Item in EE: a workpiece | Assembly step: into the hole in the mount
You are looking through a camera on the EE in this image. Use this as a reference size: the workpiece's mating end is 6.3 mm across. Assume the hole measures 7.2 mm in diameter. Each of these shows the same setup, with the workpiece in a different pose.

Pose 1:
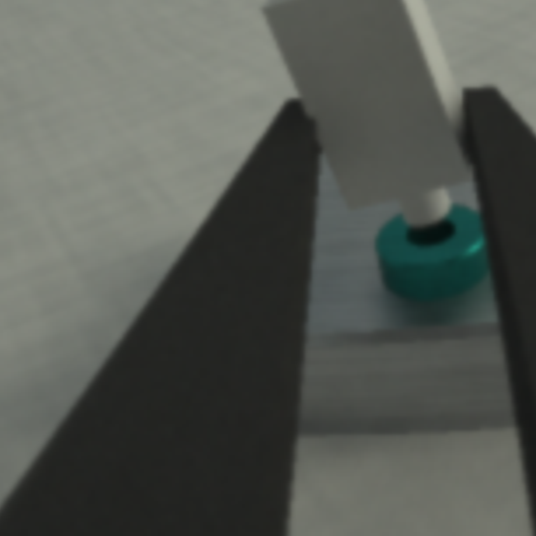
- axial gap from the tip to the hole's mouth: 6.9 mm

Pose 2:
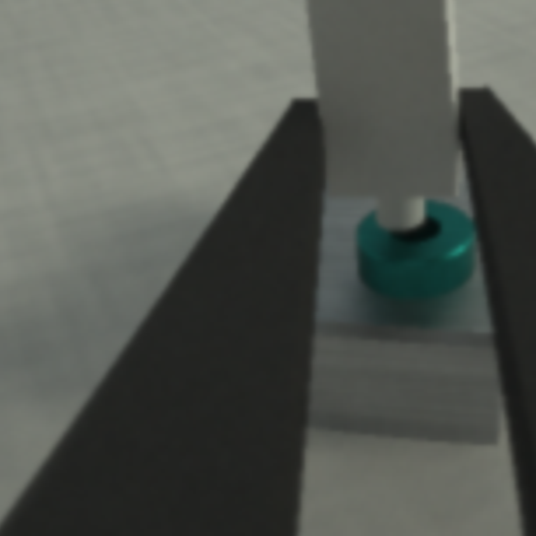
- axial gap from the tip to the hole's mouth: 2.4 mm

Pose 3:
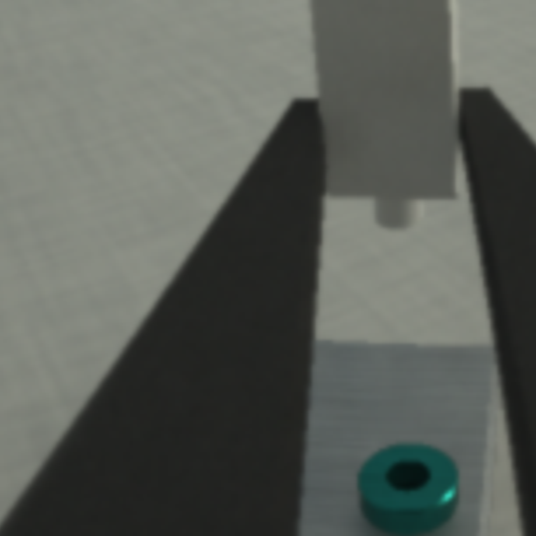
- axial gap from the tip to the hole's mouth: 50.4 mm
